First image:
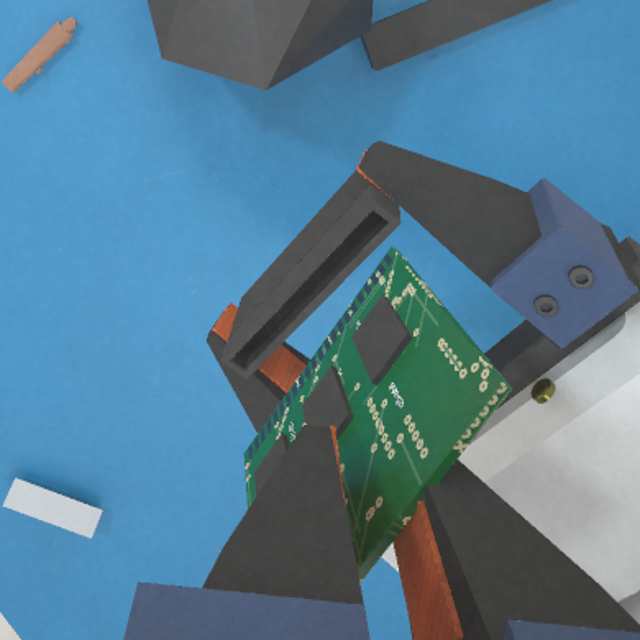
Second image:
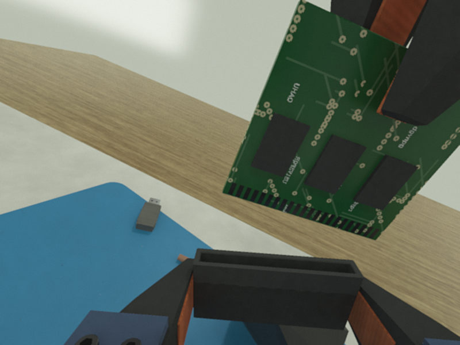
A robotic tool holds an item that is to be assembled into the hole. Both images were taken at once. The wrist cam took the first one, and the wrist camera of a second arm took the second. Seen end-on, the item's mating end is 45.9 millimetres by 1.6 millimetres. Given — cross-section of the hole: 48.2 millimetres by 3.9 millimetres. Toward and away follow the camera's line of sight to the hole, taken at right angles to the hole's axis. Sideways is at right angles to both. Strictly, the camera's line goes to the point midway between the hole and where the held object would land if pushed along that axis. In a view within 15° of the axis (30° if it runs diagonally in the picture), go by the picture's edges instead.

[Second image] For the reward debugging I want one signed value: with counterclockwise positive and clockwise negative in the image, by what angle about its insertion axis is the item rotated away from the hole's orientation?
2.8°
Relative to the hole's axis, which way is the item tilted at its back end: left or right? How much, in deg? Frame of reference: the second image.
Right, 17.3°
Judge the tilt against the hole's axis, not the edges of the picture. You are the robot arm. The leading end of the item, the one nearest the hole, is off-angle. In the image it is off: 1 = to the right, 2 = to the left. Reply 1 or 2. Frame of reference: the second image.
2
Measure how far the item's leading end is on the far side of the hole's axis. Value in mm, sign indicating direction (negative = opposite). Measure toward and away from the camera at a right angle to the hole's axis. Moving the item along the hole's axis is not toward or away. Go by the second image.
-1
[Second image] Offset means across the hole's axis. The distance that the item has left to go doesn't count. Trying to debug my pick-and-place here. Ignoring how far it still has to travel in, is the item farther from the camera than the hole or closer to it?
Closer
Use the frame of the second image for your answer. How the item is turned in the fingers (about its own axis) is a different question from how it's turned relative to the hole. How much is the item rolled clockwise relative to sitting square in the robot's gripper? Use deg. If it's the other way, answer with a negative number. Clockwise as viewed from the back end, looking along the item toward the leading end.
28.9
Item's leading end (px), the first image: (319, 354)
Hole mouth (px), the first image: (303, 297)
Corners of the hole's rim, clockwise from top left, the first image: (372, 211), (388, 223), (244, 370), (230, 361)
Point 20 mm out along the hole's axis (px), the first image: (292, 363)
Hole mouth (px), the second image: (276, 262)
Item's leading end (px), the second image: (301, 216)
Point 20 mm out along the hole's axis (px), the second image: (285, 207)
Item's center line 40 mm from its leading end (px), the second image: (400, 62)
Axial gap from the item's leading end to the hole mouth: 19 mm
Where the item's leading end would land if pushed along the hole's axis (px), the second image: (290, 269)
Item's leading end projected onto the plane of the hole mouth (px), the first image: (326, 292)
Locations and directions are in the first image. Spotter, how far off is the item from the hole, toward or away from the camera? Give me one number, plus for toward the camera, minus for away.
+2 mm
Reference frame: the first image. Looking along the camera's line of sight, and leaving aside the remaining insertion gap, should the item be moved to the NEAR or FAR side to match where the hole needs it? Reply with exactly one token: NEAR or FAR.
FAR
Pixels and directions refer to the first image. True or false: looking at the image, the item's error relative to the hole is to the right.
True
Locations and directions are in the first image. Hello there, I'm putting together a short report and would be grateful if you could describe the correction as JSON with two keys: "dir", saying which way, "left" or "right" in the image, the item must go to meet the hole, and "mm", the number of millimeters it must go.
{"dir": "left", "mm": 4}
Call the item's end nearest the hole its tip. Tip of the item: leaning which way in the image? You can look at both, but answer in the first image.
Left
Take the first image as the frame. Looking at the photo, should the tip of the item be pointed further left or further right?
It should be pointed further right.
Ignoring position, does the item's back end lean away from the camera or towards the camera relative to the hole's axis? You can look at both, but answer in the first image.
Towards
